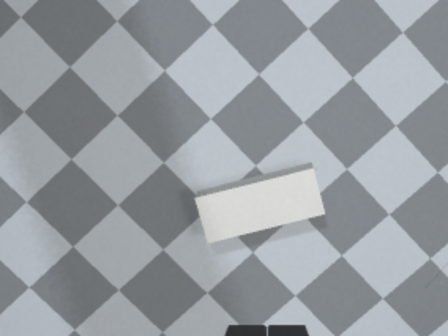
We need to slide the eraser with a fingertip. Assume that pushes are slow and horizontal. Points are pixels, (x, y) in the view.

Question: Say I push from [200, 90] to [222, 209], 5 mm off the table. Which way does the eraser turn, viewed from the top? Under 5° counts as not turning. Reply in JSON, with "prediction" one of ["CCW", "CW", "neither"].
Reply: {"prediction": "CCW"}

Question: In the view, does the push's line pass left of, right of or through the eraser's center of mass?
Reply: Left of it

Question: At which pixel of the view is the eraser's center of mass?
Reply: [260, 202]

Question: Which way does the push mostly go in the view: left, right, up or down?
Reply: down
